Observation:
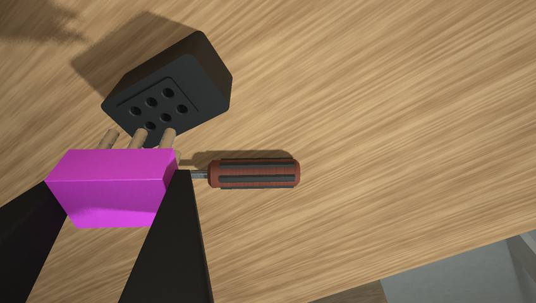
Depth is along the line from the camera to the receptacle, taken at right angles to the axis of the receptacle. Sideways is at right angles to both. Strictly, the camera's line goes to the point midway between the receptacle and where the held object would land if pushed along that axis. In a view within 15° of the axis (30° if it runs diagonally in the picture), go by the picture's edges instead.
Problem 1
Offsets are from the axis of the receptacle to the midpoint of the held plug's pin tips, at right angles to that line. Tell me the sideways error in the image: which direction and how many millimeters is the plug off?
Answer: Right, 1.2 mm
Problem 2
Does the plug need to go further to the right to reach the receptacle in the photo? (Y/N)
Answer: N
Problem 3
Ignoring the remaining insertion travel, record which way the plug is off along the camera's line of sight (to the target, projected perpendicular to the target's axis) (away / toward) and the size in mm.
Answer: Toward, 12.8 mm
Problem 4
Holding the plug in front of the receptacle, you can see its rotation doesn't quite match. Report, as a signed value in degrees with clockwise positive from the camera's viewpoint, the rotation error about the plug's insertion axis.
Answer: +29 degrees
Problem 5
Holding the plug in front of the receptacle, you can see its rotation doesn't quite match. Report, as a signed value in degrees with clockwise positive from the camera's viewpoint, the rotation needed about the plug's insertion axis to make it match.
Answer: -29 degrees
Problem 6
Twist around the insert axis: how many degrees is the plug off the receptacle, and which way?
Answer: 29°, clockwise
